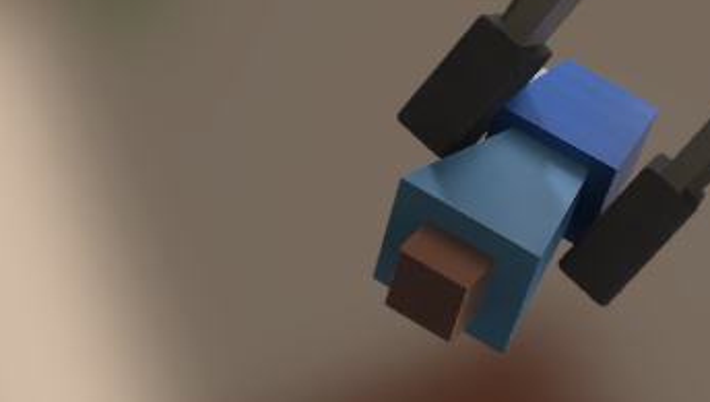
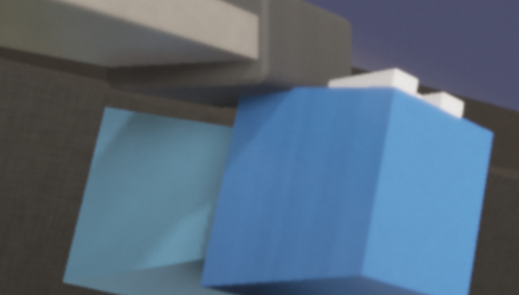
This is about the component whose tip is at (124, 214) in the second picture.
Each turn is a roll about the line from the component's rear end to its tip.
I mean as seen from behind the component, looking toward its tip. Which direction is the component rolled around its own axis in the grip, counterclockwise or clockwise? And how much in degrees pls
Clockwise, 15 deg

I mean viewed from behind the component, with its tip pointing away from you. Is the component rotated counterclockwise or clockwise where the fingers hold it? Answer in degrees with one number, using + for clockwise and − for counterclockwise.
15

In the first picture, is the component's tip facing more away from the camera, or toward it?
Toward

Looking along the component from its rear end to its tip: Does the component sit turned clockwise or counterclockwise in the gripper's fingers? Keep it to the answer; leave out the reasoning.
Clockwise

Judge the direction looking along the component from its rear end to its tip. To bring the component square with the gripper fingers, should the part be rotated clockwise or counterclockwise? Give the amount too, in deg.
Counterclockwise, 15 deg
